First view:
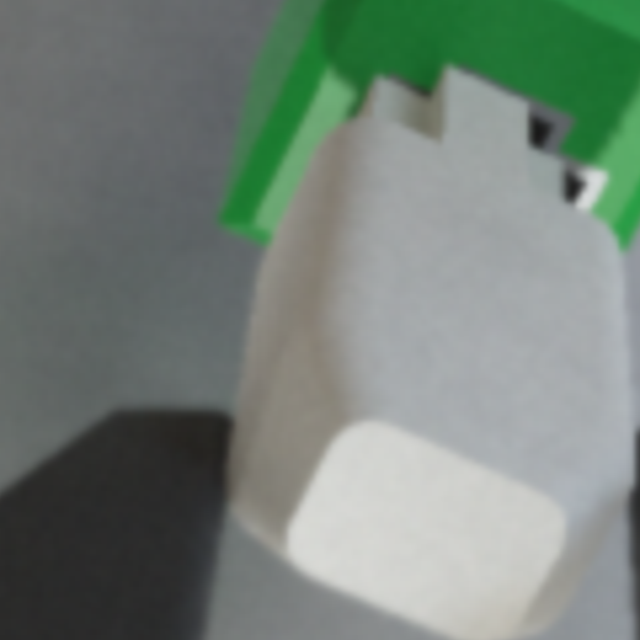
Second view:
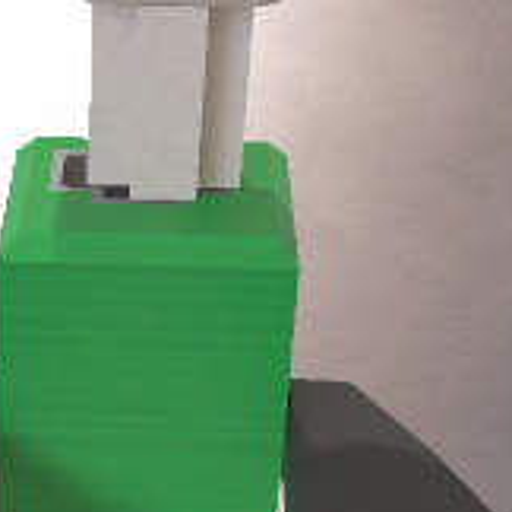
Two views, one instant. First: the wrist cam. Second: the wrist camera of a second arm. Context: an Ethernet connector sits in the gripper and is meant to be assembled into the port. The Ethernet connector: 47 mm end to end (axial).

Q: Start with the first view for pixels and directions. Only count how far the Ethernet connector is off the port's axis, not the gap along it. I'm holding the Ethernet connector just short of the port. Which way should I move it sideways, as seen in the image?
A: Right.
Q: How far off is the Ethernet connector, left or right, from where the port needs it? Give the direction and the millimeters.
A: 1.4 mm left
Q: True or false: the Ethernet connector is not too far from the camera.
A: True
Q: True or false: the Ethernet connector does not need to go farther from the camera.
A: False
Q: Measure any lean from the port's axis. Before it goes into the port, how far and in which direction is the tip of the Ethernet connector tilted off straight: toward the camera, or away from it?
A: 5° away from the camera
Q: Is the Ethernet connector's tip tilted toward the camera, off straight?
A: No.
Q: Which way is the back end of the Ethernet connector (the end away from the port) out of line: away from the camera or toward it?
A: Toward it
